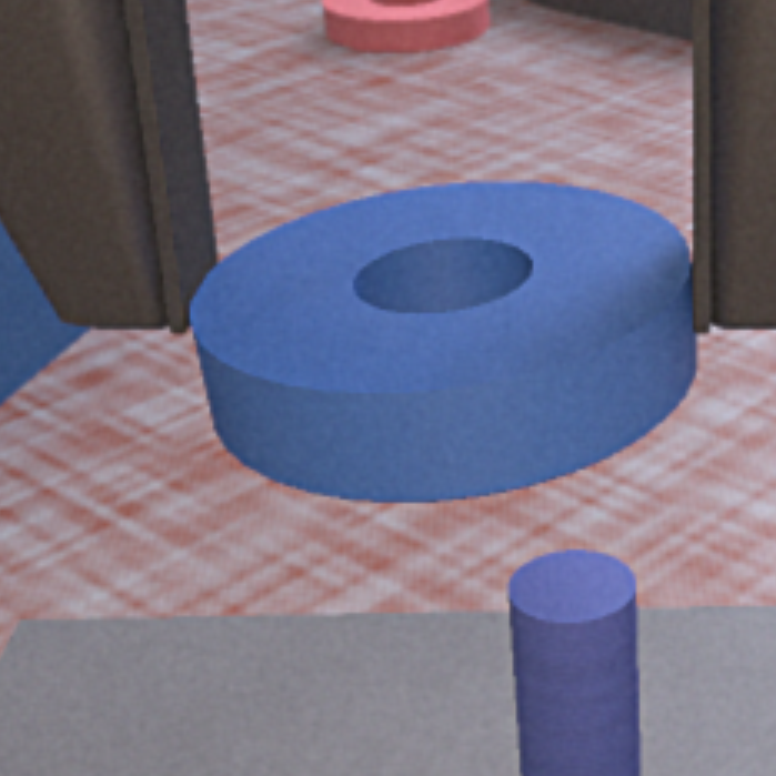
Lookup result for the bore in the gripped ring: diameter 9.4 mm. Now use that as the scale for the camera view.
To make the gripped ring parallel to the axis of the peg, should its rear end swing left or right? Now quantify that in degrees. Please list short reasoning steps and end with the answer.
Leading end at (458, 378)
10 mm back along its center line: (433, 205)
If it were straight, that would be at (444, 204)
The difference has a component of 11.1 px left
At about 19.78 px/mm, that's 11.1 / 19.78 = 0.6 mm
Its rear end leans asin(0.6 / 10) = 3° that way, so its leading end points right
Final answer: Right, 3°

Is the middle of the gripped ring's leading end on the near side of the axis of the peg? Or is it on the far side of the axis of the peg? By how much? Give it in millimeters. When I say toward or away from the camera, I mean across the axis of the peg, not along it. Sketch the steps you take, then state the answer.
Leading end at (458, 378), peg at (572, 585)
Gap along the axis ≈ 12.2 mm
Pushed straight on, it lands at (473, 567)
Its miss has a component of 24.8 px to the far side
Scale that way ≈ 9.88 px/mm
Offset = 24.8 / 9.88 = 2.5 mm
Final answer: Far side, 2.5 mm

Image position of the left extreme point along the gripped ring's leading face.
(214, 404)

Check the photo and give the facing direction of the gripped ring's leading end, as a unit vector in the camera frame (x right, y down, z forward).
[0.06, 0.87, 0.48]
